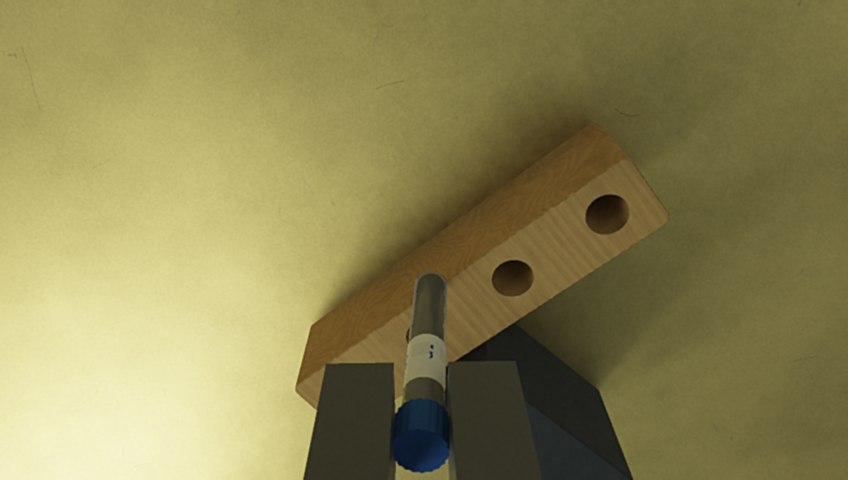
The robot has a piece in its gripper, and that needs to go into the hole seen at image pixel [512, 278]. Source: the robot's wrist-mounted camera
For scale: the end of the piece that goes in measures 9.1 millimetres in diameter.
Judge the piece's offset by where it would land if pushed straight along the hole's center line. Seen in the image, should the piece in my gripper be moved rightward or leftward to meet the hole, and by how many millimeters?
Rightward, 22.9 mm
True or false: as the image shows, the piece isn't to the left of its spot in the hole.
False
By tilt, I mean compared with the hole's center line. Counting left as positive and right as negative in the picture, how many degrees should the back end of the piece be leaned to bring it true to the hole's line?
-3°
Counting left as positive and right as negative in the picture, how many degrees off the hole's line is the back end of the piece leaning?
3°
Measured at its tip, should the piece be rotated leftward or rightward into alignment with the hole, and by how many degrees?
Leftward, 3°
